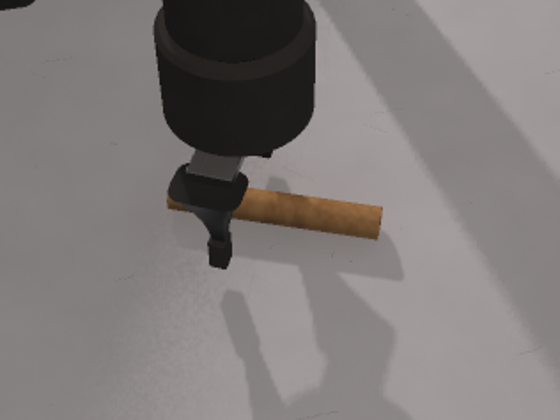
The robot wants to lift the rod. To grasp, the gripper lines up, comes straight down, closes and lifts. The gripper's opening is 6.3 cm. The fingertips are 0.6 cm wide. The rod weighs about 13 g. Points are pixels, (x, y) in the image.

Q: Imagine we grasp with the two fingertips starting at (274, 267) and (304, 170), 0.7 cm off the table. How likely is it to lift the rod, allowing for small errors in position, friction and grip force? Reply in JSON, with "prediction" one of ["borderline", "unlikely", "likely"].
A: {"prediction": "likely"}
